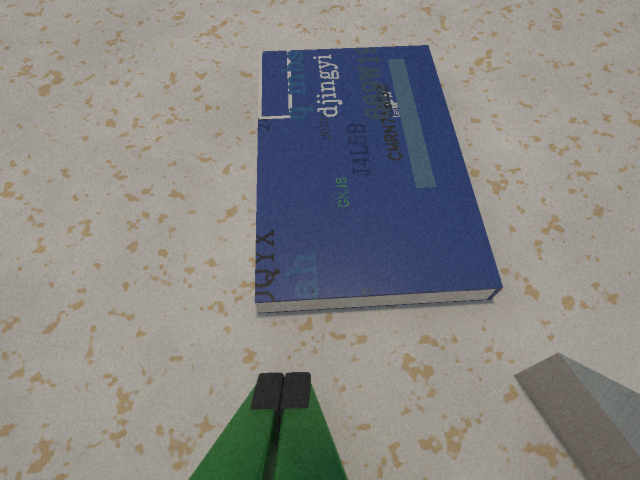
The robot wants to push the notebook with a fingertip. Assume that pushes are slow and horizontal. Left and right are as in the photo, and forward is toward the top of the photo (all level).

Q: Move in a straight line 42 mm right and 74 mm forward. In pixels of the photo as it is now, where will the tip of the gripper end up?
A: (398, 194)

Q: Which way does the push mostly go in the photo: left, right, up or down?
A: up

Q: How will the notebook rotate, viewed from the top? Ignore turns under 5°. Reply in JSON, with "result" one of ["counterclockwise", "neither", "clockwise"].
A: {"result": "counterclockwise"}

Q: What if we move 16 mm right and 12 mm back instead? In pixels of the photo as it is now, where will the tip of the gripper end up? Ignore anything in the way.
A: (337, 432)

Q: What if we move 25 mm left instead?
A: (203, 390)

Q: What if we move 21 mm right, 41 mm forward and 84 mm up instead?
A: (381, 65)
